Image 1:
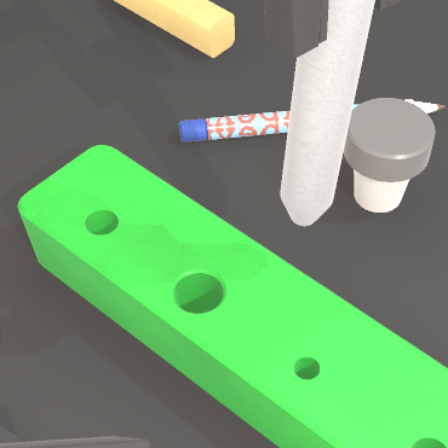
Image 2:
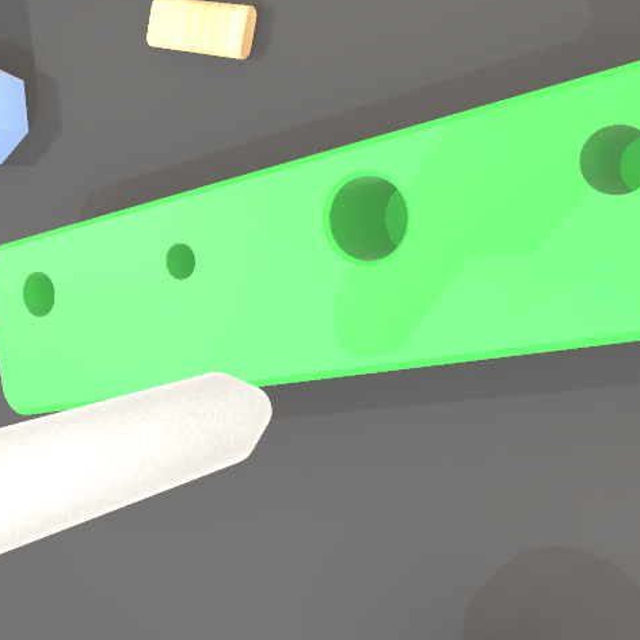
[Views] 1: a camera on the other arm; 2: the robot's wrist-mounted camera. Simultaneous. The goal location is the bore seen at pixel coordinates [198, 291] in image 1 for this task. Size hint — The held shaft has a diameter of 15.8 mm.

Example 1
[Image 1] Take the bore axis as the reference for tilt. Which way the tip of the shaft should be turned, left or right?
It should be turned to the right.
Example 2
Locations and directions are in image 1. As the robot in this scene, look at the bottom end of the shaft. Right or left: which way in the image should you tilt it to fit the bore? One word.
right
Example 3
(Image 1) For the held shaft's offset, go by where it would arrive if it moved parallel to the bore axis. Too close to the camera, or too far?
Too far.
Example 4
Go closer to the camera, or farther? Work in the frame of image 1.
Closer.
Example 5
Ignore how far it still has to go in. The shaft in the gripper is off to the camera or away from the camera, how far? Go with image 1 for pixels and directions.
Away from the camera, 11.7 mm.
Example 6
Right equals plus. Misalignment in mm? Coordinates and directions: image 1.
32.9 mm
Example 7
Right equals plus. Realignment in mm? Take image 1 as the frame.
-32.9 mm
